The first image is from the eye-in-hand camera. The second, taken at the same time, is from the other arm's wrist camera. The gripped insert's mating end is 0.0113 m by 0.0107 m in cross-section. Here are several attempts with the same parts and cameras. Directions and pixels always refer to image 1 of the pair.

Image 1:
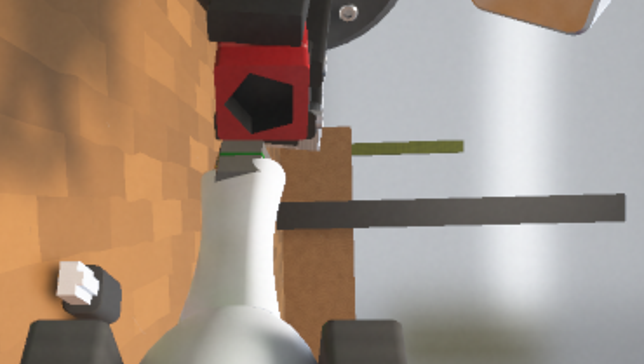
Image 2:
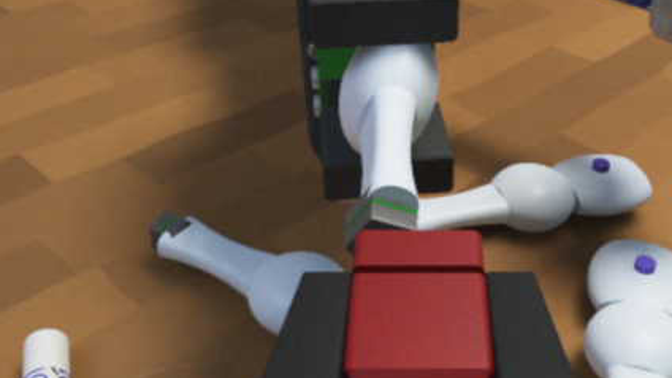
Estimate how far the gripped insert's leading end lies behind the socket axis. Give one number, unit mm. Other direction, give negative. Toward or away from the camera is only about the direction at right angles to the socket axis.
5.1
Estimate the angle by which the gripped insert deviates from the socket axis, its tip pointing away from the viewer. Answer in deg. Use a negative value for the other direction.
-1
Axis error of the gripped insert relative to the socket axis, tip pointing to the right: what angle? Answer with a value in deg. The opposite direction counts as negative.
2
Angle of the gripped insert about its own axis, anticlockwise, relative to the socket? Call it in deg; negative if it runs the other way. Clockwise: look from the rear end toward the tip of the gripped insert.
20
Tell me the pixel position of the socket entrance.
[262, 104]
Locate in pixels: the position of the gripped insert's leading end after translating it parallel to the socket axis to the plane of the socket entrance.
[245, 127]
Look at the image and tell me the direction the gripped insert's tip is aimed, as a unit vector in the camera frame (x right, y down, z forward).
[0.03, -0.70, 0.72]

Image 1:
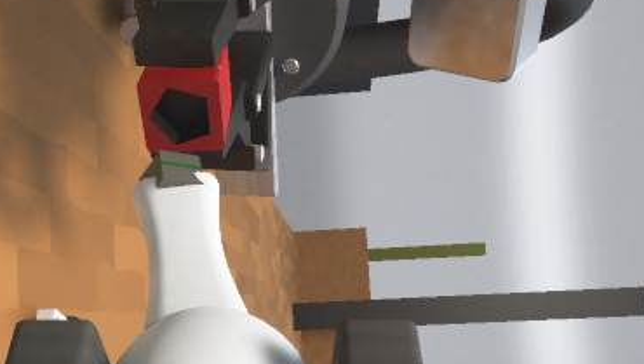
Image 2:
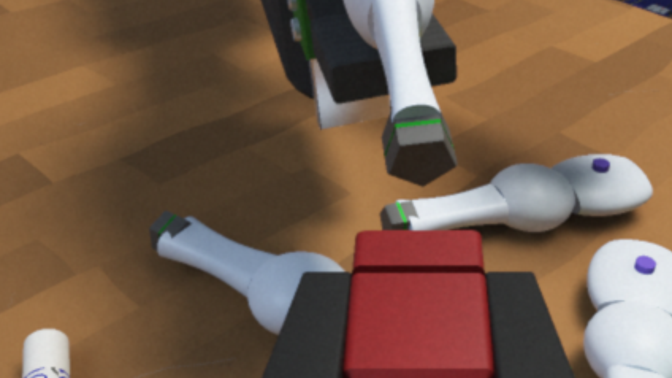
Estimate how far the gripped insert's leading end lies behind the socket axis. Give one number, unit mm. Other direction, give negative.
-1.2
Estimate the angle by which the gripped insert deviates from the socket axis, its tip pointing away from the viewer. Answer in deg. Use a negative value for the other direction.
-3
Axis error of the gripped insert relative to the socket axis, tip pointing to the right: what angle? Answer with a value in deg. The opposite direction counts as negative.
-14
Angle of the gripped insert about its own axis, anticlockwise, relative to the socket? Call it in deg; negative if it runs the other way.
-2
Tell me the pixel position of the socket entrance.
[181, 116]
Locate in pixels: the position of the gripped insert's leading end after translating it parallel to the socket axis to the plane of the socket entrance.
[189, 113]
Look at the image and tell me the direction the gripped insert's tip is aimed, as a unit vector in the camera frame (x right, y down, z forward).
[-0.20, -0.65, 0.73]

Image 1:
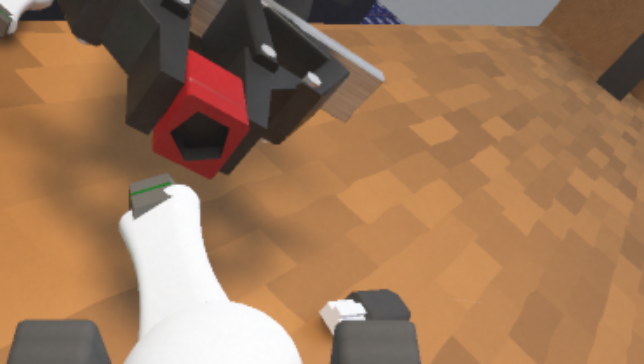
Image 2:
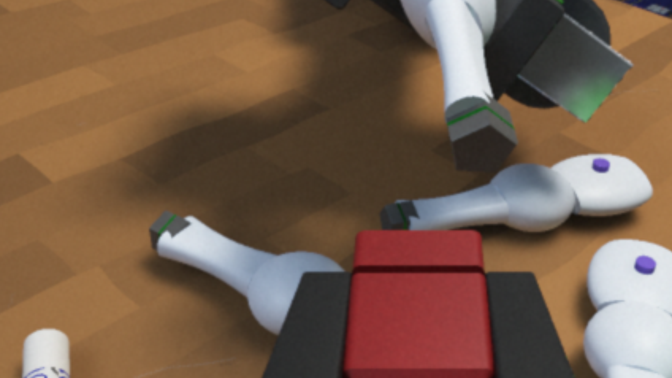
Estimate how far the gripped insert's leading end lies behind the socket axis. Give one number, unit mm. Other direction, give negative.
-5.4
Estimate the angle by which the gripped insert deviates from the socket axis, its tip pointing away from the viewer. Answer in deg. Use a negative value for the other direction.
4
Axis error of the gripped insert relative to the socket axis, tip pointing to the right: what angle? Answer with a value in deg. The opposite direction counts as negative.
-9
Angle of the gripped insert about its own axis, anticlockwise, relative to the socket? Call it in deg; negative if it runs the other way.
-28
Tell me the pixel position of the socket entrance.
[200, 138]
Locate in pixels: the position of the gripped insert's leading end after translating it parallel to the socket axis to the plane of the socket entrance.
[159, 116]
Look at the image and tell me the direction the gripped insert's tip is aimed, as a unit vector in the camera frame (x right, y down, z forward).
[-0.27, -0.54, 0.80]
